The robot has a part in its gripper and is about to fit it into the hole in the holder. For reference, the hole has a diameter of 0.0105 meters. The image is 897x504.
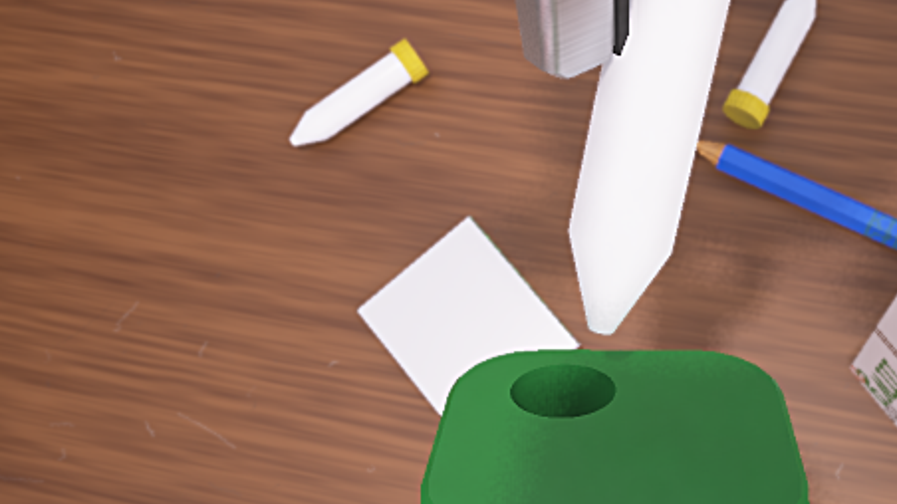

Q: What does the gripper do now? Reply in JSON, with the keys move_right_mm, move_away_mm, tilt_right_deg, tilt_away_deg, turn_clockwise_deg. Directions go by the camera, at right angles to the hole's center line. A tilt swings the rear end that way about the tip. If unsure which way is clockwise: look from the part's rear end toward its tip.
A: {"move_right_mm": -3.7, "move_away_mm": 4.7, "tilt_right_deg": -12, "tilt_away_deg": -9, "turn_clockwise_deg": 0}
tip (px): (600, 329)
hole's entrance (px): (563, 390)
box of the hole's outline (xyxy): [510, 364, 615, 417]
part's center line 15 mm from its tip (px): (635, 169)
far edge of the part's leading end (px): (600, 325)
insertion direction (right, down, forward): [0.00, 0.90, 0.44]
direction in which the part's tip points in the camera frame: [-0.21, 0.94, 0.28]
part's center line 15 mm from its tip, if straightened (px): (599, 172)
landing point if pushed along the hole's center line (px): (601, 414)
